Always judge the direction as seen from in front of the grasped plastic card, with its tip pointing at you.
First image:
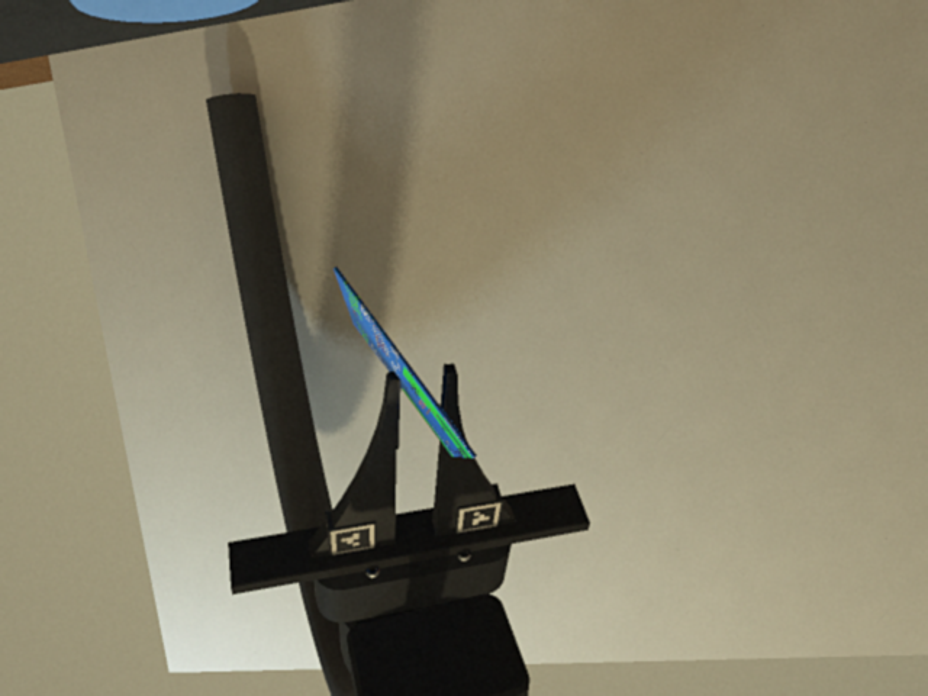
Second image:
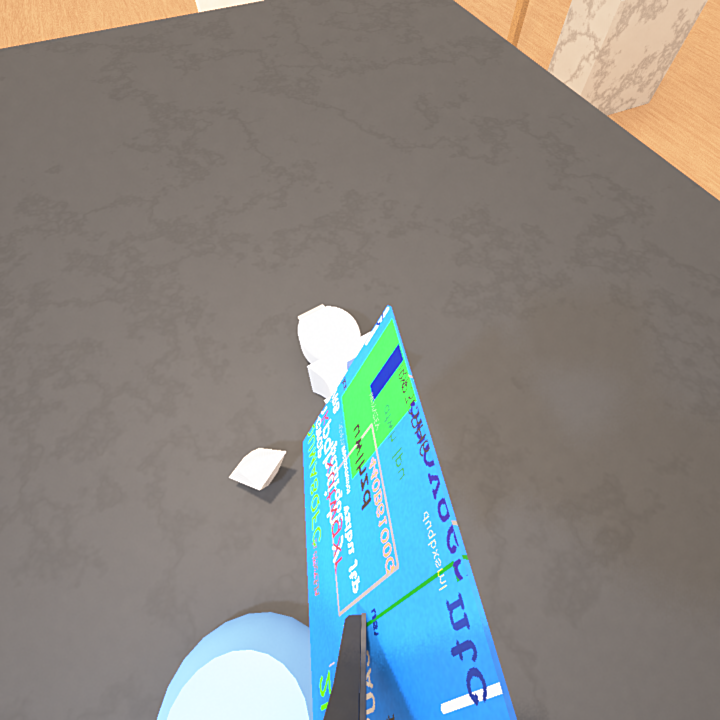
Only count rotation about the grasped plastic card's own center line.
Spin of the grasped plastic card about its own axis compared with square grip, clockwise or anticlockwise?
Anticlockwise
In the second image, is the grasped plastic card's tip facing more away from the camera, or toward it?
Away
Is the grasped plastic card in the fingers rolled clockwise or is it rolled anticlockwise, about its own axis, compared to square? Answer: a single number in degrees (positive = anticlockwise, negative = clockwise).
28
